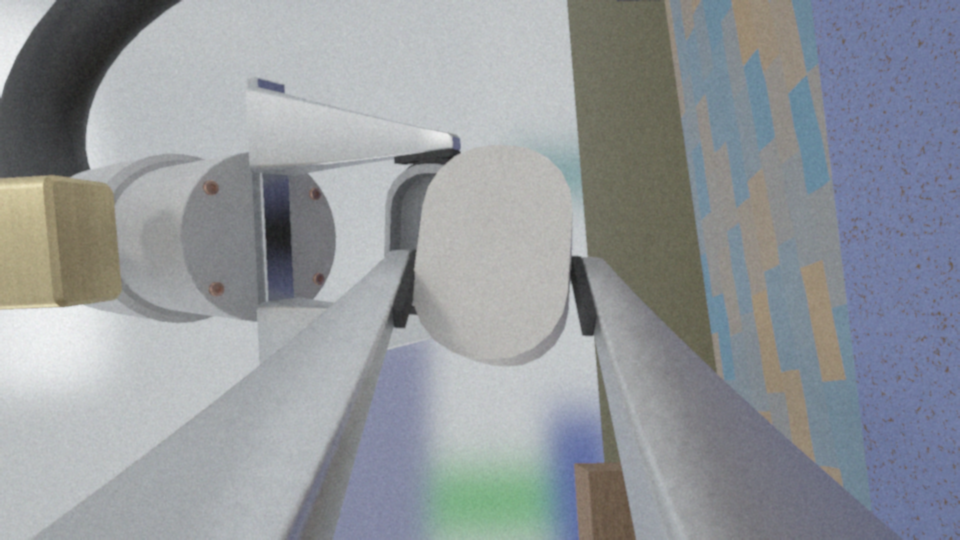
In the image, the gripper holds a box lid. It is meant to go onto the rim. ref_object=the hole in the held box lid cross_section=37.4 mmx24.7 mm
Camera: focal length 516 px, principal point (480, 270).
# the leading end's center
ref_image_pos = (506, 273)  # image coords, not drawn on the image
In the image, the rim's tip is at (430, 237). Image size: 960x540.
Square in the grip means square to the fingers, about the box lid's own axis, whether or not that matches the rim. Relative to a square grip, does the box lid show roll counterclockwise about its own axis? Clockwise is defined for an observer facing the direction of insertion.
No

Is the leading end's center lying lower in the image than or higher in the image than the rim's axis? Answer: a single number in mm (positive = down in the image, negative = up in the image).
7.6

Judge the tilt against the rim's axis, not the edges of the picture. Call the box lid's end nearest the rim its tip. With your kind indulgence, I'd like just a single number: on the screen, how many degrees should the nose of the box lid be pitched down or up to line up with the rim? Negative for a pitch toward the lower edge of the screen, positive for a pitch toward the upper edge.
+20°

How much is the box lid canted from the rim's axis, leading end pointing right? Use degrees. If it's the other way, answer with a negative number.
4

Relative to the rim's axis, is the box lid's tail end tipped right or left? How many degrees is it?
Left, 4 degrees
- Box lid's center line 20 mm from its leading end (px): (493, 249)
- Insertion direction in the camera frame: [0.11, -0.11, 0.99]
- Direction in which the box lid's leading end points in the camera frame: [0.17, 0.24, 0.96]

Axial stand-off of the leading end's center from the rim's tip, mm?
Hard to tell when looking along the axis: probably 7 to 21 mm. A look from the side would settle it.
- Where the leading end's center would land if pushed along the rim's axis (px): (508, 268)
